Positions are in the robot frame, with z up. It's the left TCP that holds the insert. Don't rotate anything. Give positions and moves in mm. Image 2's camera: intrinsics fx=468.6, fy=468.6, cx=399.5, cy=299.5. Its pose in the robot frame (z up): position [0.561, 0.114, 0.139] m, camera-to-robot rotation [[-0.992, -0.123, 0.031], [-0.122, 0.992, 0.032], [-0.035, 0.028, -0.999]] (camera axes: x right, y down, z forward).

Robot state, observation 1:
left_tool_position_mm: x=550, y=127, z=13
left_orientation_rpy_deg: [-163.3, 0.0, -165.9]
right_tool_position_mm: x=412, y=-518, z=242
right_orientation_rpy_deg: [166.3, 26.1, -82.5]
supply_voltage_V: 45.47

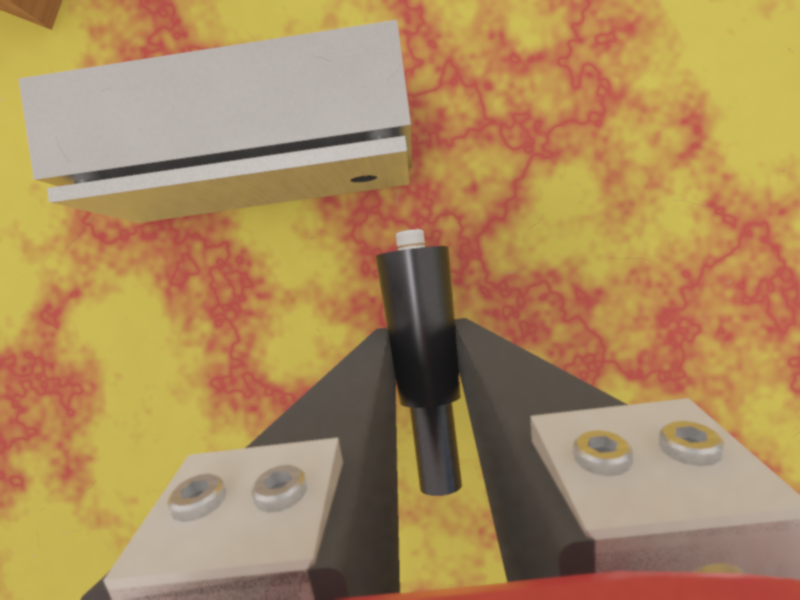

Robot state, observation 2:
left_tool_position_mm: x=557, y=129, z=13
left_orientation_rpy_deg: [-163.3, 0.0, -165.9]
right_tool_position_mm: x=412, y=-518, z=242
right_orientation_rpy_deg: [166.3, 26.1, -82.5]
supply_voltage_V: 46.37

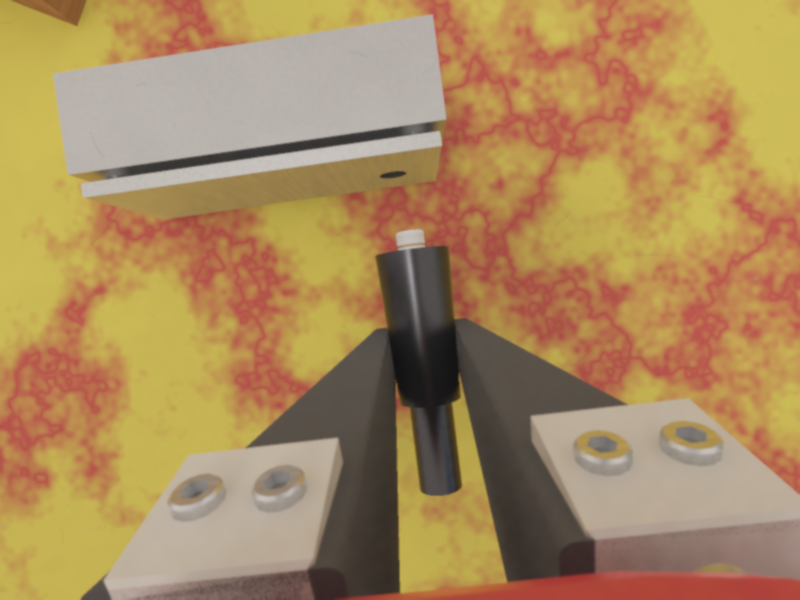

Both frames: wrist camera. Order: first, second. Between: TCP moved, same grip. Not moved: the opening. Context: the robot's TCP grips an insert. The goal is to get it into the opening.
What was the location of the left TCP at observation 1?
x=550, y=127, z=13
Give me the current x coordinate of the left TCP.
557
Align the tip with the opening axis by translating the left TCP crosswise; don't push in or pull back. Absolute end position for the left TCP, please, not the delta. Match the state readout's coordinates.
x=559, y=130, z=9
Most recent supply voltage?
46.37 V
